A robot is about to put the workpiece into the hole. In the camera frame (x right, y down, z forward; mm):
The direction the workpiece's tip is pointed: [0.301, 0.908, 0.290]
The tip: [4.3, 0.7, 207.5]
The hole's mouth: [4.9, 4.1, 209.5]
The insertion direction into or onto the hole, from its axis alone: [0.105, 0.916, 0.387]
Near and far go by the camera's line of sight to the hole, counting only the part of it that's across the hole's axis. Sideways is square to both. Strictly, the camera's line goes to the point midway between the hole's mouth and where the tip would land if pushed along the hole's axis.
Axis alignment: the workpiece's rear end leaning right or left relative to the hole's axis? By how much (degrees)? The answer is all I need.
left, 11°
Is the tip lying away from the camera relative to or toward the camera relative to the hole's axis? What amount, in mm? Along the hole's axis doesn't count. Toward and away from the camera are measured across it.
toward, 0.5 mm
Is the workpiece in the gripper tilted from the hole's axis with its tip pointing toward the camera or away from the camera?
toward
